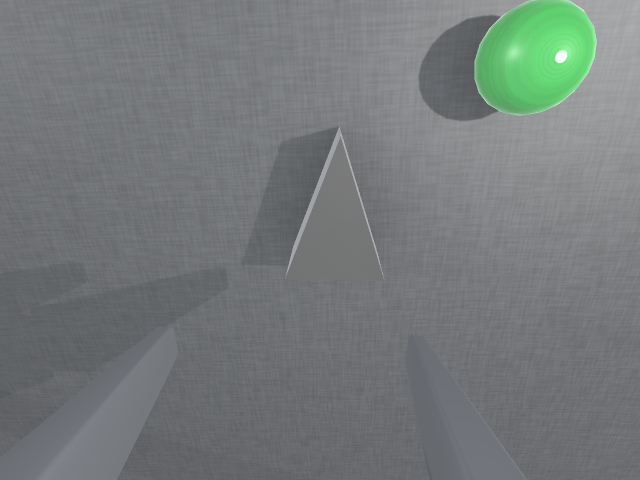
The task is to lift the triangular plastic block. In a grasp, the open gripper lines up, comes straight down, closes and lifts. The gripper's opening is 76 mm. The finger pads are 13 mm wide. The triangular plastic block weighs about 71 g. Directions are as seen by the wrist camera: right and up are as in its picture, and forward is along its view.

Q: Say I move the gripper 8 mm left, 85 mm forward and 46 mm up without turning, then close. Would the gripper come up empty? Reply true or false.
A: true
